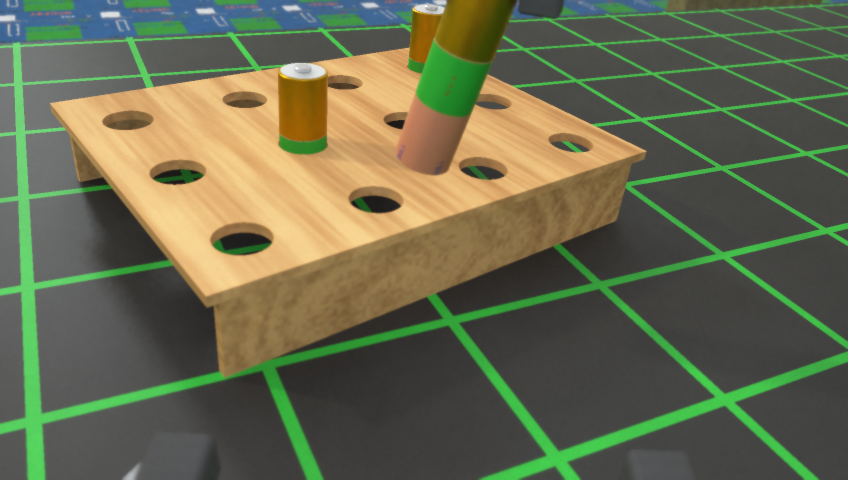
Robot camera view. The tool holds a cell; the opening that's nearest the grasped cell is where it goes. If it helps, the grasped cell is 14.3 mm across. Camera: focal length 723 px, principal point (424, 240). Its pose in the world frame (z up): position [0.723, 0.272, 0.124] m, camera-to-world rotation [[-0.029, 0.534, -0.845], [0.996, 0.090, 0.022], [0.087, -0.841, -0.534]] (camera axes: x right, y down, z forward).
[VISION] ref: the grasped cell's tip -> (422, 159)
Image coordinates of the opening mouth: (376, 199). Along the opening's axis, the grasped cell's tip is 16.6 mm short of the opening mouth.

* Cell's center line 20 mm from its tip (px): (448, 89)
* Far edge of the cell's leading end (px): (422, 145)
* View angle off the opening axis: 60.6 deg
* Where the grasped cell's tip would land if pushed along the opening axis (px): (416, 216)
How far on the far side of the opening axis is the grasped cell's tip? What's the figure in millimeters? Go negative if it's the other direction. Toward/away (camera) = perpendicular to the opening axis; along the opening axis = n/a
-7.3
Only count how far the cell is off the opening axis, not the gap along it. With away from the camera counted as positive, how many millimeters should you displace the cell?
7.3 mm
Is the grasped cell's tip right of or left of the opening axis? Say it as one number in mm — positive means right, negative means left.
11.1
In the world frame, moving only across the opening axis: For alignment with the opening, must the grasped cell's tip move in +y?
No
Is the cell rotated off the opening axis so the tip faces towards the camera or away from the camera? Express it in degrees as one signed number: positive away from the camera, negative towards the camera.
4.8
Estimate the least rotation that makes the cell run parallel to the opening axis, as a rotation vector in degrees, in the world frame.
[13, -4, 0]
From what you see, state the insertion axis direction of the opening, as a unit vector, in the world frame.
[0.00, 0.00, -1.00]
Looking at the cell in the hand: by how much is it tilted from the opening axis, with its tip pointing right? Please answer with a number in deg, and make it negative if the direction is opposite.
-13.1
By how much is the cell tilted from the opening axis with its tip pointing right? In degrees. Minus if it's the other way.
-13.1
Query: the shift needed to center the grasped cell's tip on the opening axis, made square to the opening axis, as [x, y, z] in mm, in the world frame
[-7.0, -11.3, 0.0]
